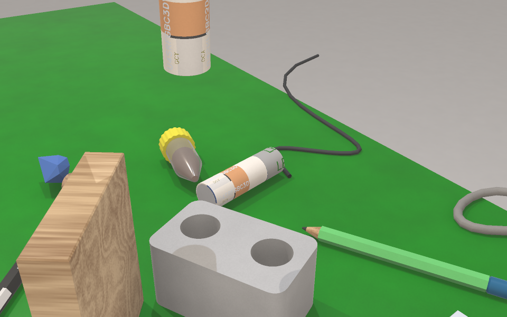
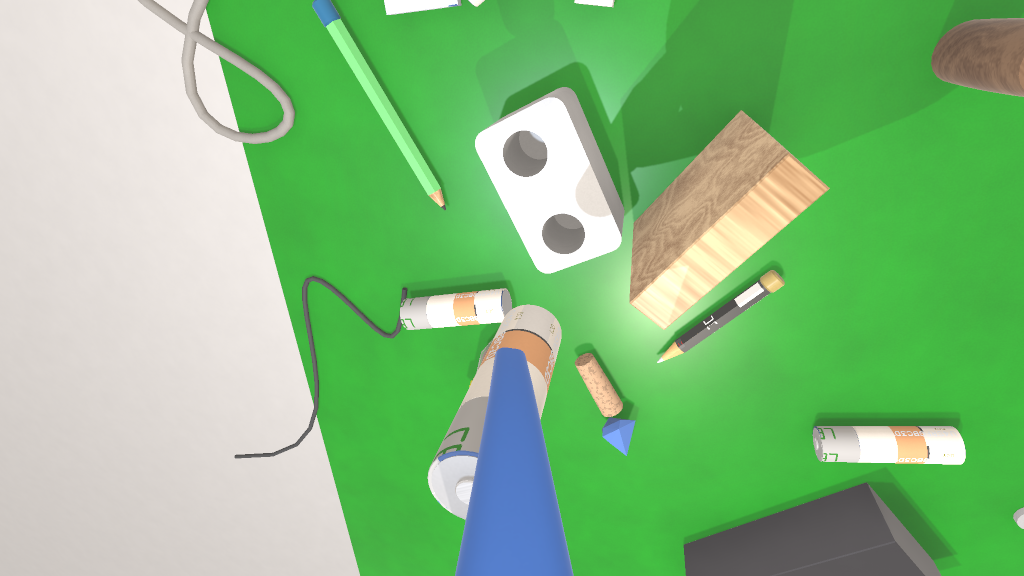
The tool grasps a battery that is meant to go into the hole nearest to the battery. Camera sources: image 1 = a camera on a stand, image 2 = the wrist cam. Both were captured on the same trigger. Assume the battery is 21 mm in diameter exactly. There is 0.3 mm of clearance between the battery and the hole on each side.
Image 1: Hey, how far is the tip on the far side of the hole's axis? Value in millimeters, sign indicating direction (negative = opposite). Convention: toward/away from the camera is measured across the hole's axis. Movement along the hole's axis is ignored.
-0.2

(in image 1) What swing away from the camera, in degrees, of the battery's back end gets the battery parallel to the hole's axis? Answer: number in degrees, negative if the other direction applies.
3

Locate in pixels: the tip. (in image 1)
(187, 67)

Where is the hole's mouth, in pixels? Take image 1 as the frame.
(200, 226)

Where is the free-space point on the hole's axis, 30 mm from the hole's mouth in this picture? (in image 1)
(197, 178)

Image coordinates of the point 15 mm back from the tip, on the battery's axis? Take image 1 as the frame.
(185, 34)

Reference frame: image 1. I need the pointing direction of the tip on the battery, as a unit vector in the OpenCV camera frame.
[-0.02, 0.84, 0.54]

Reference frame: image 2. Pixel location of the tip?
(531, 331)

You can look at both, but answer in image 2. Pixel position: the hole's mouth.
(563, 234)

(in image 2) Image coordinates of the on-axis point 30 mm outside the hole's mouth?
(553, 258)

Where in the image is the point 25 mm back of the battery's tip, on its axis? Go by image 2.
(516, 372)

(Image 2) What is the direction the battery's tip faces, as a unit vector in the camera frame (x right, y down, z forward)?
[0.21, -0.42, 0.88]

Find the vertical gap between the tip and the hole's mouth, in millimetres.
89.2

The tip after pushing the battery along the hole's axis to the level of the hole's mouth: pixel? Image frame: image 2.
(566, 235)

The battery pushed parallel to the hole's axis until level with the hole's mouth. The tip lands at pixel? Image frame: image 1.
(197, 226)
